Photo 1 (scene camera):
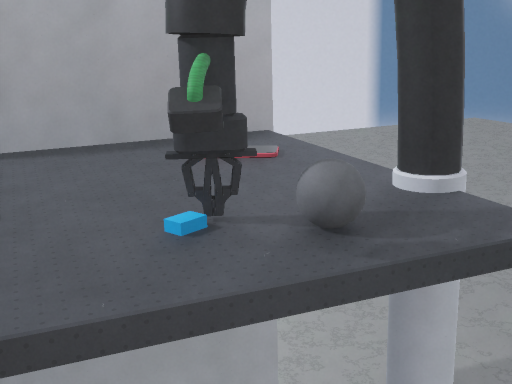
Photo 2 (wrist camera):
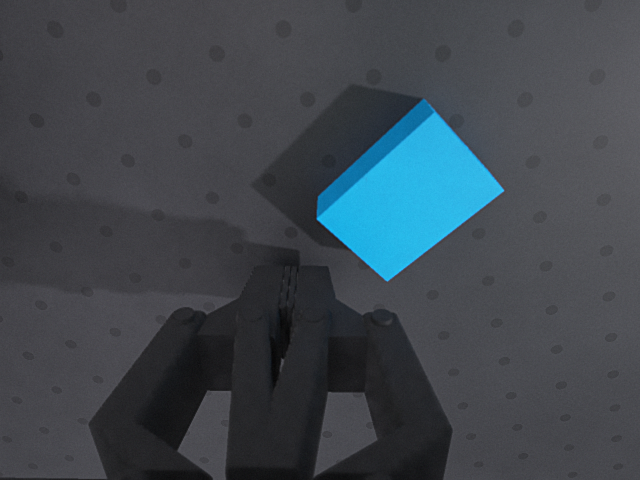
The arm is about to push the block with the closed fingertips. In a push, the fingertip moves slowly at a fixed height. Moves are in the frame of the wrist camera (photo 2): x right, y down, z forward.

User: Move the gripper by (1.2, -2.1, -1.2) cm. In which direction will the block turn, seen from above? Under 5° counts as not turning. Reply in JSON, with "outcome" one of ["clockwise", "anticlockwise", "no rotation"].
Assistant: {"outcome": "clockwise"}

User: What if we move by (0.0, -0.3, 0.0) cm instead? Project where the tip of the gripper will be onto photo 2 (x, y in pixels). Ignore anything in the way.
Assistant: (291, 280)

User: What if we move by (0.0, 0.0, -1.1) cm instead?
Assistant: (289, 296)
